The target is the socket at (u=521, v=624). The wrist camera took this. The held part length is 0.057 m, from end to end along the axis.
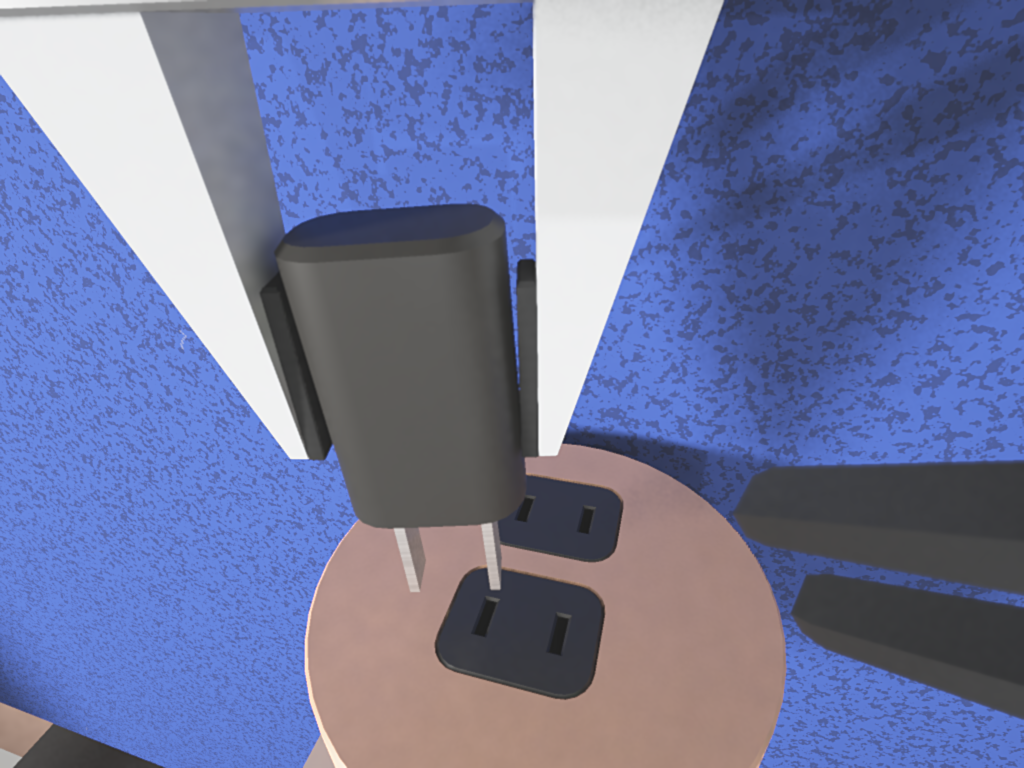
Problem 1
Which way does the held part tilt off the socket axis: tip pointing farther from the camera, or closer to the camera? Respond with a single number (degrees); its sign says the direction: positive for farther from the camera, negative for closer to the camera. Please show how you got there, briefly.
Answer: If it were straight, the held part would be seen about 39° from end-on
It's seen about 40° from end-on
Its rear end leans 40 - 39 = 1° farther from the camera, so its tip points closer to the camera
Answer: -1
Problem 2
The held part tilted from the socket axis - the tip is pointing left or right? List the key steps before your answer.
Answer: Tip at (457, 575)
50 mm back along its center line: (402, 286)
If it were straight, that would be at (419, 288)
The difference has a component of 17.6 px left
At about 8.83 px/mm, that's 17.6 / 8.83 = 2.0 mm
Its rear end leans asin(2.0 / 50) = 2° that way, so its tip points right
Answer: right
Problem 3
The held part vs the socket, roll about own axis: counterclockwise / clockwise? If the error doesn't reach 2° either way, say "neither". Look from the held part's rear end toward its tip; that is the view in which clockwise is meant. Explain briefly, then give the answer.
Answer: Across its tip, its midline runs from (414, 577) to (501, 574)
Matched to the socket, that would run from (417, 568) to (499, 583)
So it's rolled about 15° counterclockwise
Answer: counterclockwise
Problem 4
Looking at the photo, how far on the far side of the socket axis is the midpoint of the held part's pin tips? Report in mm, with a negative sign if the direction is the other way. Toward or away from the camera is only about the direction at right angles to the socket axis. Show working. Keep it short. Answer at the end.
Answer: Tip at (457, 575), socket at (521, 624)
Gap along the axis ≈ 9.3 mm
Pushed straight in, it lands at (462, 611)
Its miss has a component of 19.8 px farther from the camera
Scale that way ≈ 5.26 px/mm
Offset = 19.8 / 5.26 = 3.8 mm
Answer: +3.8
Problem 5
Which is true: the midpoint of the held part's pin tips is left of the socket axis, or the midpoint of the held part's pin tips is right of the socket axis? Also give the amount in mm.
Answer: 9.8 mm left
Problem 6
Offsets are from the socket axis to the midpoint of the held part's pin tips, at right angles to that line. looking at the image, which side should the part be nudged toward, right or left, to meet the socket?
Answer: right
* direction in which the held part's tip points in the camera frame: [0.07, 0.85, 0.53]
